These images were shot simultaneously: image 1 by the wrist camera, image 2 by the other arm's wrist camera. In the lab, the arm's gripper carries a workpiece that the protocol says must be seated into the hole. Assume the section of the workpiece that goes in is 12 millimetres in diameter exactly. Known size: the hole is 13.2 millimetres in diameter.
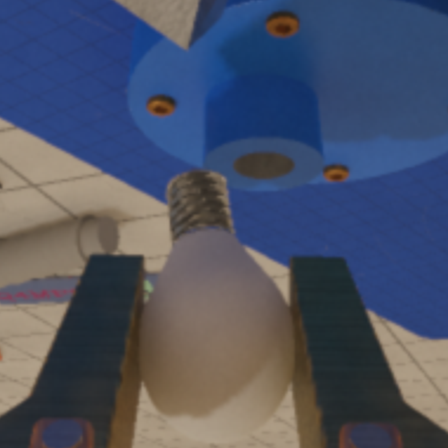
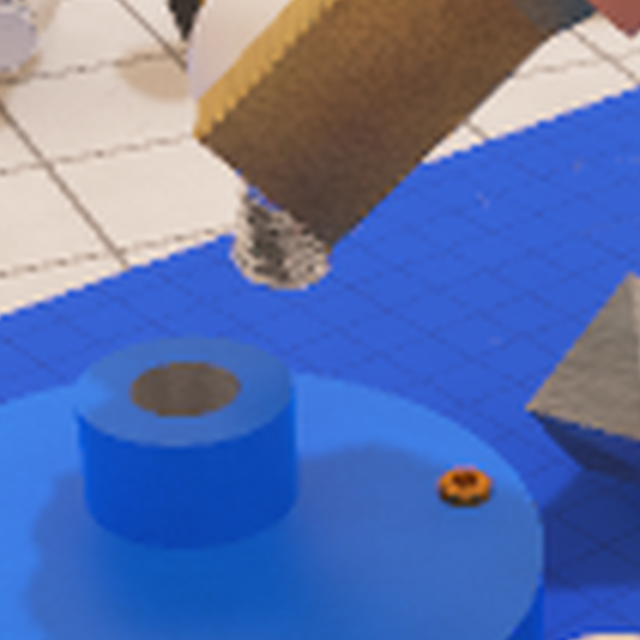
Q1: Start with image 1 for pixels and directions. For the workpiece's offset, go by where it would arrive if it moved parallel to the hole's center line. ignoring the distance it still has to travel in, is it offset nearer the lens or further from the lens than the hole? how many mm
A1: nearer the lens, 12.1 mm

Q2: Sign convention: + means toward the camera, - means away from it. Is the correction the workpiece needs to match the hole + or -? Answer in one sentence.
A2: The correction is -.

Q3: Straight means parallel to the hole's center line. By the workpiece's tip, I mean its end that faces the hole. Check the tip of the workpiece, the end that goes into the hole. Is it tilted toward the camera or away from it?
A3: Away from it

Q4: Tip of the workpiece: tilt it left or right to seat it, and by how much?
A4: Right by 9°

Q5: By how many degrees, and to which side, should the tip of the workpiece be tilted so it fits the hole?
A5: 9° to the right

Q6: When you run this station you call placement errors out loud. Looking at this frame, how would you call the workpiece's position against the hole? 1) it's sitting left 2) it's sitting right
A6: 1

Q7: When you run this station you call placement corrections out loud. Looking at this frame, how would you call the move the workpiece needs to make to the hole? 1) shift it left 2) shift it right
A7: 2

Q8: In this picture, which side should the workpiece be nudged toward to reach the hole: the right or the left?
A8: It should be nudged toward the right.
